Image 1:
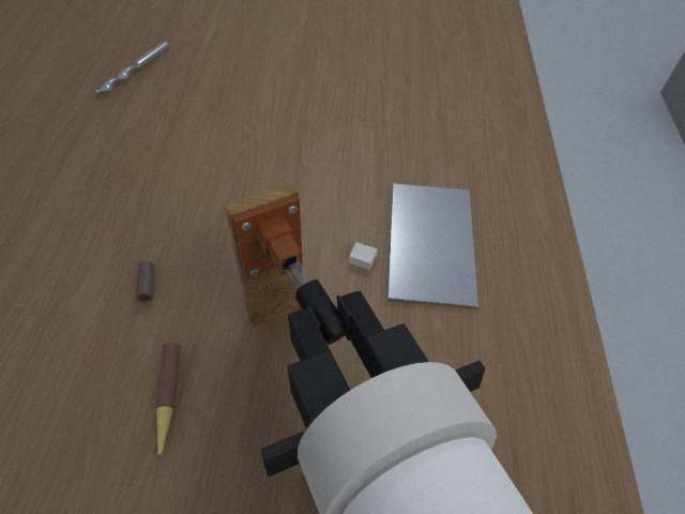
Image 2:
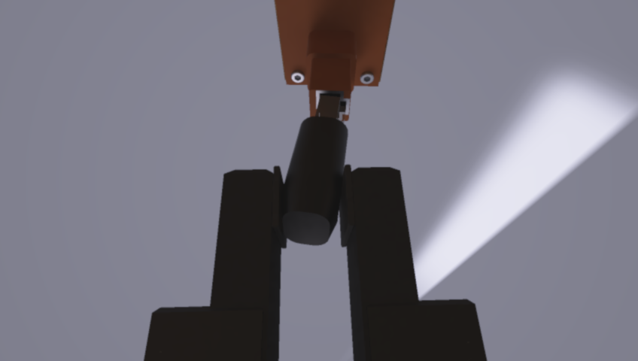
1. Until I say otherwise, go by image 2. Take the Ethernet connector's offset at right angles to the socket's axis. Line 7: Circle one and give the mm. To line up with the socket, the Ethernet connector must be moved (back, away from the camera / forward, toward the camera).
Back, away from the camera, 0.8 mm
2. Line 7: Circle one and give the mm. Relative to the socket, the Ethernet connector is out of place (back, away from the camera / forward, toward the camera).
Forward, toward the camera, 0.8 mm
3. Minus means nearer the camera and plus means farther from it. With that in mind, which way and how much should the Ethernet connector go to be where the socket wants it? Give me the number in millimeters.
+0.8 mm
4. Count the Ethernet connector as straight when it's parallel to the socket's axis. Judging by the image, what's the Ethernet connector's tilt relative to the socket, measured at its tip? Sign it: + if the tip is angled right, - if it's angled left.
5°
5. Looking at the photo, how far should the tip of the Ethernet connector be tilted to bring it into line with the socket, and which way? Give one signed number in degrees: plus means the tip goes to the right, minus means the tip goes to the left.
-5°
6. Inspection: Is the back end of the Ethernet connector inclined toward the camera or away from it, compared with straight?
The back end is inclined 10° toward the camera.
